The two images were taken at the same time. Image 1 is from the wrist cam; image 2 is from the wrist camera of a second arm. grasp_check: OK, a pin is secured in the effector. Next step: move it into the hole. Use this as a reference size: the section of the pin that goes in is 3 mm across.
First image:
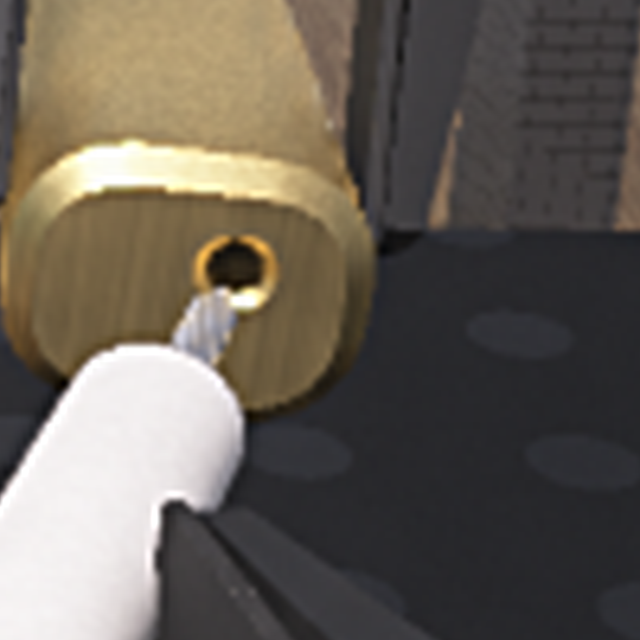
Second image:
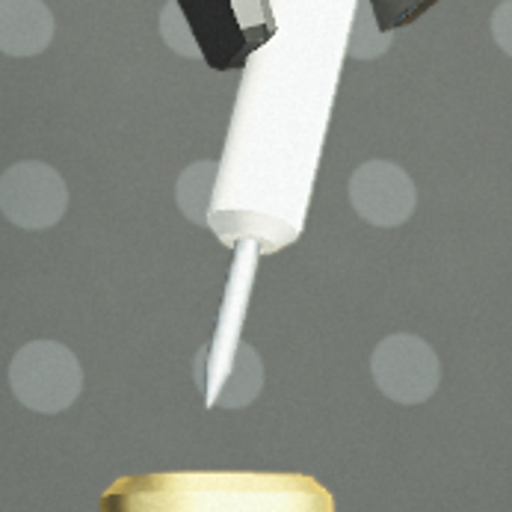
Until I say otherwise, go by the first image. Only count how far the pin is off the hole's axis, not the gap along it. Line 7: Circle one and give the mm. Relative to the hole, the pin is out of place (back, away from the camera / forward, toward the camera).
Forward, toward the camera, 2.3 mm
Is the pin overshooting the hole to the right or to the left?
left
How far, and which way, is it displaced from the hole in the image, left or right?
0.8 mm left
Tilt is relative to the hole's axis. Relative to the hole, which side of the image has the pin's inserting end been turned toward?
Right
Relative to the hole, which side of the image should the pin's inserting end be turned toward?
Left
